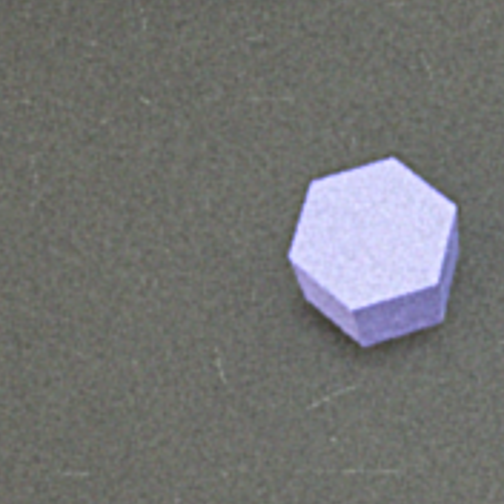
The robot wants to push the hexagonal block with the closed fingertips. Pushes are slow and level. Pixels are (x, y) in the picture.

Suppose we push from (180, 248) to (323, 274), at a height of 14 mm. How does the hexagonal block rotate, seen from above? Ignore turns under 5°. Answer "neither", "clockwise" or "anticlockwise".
anticlockwise
